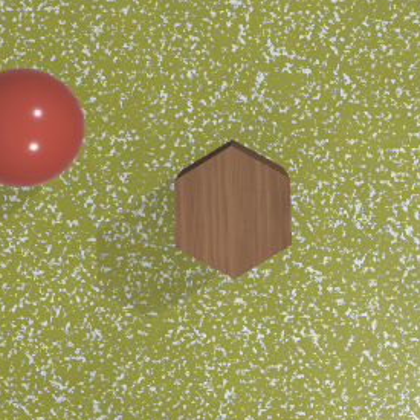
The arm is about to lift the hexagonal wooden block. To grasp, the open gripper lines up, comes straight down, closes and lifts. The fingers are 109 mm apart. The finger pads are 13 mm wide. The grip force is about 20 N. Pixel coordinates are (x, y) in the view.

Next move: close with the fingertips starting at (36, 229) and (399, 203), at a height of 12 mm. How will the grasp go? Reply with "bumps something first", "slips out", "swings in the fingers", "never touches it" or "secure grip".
secure grip
